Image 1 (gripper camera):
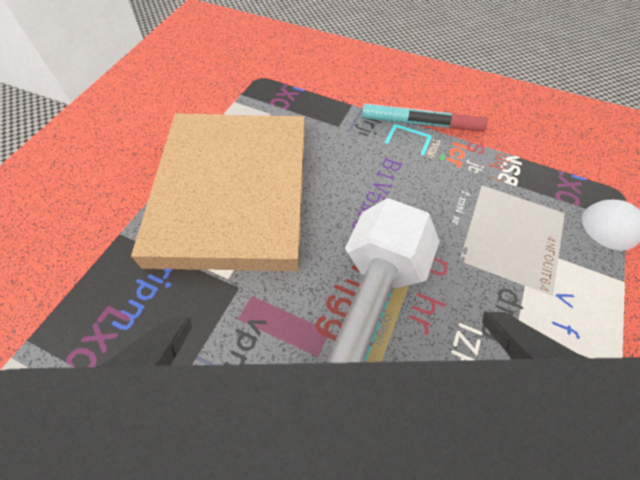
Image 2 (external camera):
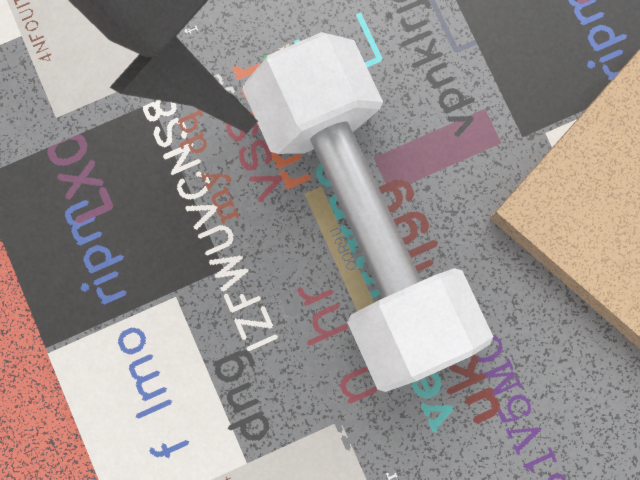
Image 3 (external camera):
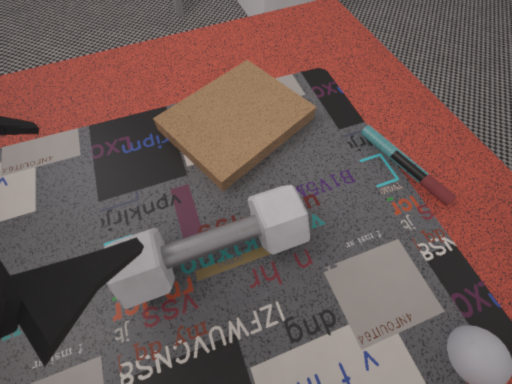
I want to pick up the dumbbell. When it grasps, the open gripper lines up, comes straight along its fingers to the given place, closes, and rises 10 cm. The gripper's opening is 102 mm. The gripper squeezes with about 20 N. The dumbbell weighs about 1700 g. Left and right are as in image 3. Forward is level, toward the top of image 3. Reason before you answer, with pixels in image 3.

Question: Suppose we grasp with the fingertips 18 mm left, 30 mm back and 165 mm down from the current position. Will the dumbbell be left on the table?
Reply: Open fingertips: (112, 255) and (172, 328)
Their height above the table: 11 mm
Way in: clear.
The fingers overlap it by 24 mm from their tips.
They meet a corner or a slope.
That's too steep for friction to hold.
Answer: Yes
